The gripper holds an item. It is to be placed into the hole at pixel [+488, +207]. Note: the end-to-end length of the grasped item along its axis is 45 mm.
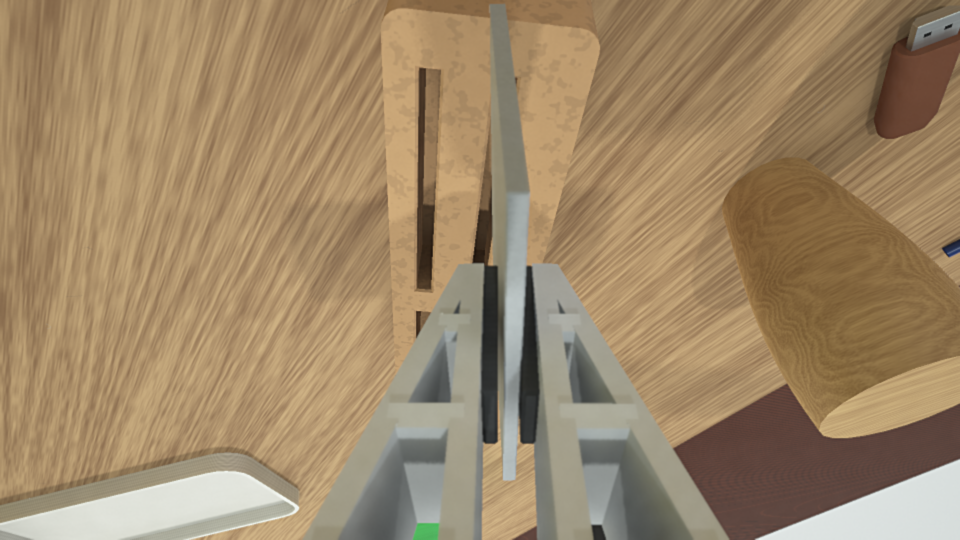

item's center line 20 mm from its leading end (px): (503, 255)
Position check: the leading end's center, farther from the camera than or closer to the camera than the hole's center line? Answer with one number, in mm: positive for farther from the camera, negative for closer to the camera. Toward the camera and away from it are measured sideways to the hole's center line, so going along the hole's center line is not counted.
-22.6
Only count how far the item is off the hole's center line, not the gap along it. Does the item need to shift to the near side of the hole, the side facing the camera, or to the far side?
far
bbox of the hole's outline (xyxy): [468, 77, 517, 295]
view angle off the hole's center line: 44°
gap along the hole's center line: 16.4 mm
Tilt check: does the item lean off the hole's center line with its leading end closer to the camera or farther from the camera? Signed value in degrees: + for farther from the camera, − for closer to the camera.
3
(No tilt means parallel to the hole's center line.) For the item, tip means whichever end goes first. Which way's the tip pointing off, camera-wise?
Away from the camera.
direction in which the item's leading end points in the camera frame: [-0.03, -0.73, 0.68]
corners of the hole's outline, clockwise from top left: (495, 77), (517, 79), (483, 295), (468, 294)
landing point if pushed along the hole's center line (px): (498, 132)
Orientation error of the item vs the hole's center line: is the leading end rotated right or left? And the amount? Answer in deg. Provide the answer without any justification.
3° left
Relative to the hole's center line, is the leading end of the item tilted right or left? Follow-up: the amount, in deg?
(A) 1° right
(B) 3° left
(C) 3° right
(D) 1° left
B
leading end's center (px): (497, 182)
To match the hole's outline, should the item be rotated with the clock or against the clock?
with
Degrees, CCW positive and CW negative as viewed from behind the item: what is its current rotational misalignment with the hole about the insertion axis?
7°
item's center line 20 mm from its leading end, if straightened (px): (496, 259)
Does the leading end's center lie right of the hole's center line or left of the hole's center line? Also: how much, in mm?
1.9 mm right
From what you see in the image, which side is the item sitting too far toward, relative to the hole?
The right
